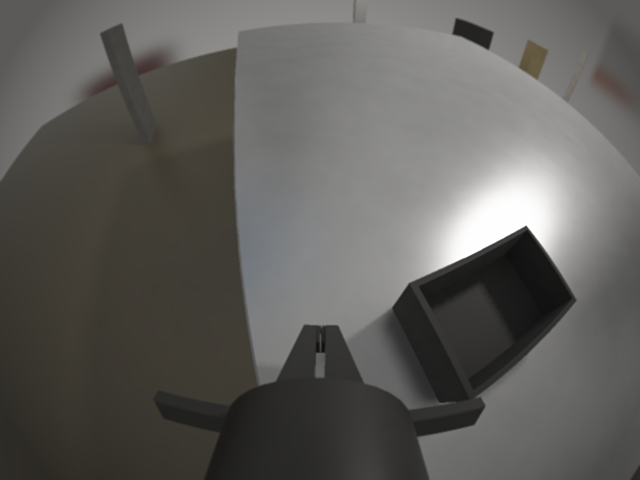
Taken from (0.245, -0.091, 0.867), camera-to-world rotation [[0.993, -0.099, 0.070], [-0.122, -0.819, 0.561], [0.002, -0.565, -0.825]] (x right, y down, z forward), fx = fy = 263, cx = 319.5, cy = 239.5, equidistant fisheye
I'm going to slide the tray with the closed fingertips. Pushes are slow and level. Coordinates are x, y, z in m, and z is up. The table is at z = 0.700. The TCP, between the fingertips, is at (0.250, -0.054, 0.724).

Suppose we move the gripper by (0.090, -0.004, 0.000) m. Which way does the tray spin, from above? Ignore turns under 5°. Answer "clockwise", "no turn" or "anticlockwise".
no turn

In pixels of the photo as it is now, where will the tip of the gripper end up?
(465, 310)

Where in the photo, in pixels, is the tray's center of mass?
(491, 309)

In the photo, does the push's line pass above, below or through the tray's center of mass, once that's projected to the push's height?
Through it
